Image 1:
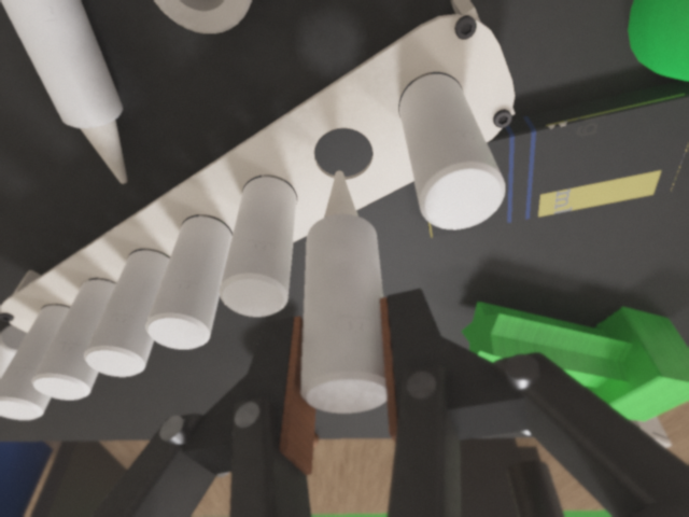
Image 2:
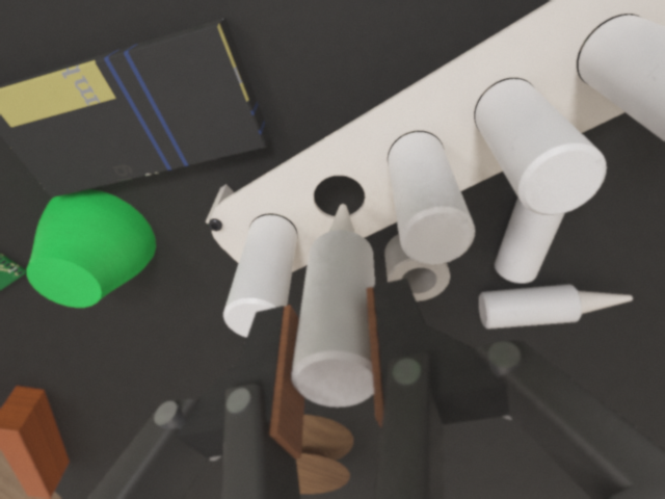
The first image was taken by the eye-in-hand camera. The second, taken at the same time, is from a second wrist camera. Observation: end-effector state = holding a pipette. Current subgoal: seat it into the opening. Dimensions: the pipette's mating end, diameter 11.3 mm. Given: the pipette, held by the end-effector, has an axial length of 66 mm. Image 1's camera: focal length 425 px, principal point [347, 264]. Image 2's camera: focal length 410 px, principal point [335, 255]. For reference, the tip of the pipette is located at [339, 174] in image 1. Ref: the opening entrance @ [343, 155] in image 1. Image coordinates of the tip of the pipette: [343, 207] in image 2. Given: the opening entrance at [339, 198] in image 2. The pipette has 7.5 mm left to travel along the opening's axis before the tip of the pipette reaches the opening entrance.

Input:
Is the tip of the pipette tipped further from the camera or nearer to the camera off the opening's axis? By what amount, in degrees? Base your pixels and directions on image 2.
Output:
3.0° further
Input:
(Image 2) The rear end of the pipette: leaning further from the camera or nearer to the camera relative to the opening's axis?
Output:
nearer
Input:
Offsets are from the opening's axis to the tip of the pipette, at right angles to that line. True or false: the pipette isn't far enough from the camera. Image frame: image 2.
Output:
True
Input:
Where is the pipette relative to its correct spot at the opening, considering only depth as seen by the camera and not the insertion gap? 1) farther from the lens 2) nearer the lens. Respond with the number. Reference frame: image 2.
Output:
2
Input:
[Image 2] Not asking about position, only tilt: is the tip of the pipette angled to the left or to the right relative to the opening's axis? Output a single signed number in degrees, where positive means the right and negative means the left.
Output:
0.8
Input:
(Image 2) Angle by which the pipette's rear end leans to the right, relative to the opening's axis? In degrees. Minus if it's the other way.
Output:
-0.8
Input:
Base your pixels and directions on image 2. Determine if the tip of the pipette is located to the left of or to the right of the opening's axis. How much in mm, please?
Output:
1 mm right
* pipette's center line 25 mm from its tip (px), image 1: [341, 237]
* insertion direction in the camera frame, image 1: [-0.02, -0.73, 0.68]
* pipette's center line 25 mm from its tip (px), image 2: [341, 255]
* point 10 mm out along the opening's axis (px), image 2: [338, 215]
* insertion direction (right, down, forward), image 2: [0.02, -0.65, 0.76]
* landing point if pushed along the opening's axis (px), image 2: [343, 194]
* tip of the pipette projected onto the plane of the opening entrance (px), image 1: [339, 159]
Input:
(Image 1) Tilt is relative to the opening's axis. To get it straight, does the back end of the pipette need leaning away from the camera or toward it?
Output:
Toward the camera
